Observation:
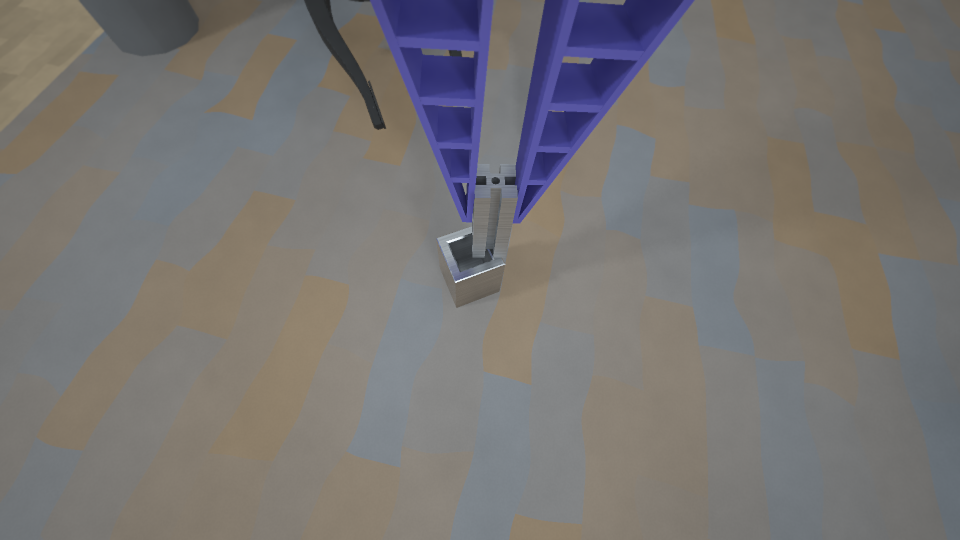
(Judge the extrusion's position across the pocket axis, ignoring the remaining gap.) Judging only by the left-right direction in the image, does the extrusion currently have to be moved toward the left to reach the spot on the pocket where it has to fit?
Yes
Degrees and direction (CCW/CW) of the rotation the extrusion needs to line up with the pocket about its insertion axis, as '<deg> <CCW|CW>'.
22 CCW
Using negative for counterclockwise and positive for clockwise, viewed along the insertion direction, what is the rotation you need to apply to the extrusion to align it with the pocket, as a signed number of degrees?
-22°
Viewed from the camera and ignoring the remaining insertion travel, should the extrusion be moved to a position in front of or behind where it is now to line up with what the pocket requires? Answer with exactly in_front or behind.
in_front
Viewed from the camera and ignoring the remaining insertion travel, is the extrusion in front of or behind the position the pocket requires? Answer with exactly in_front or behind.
behind
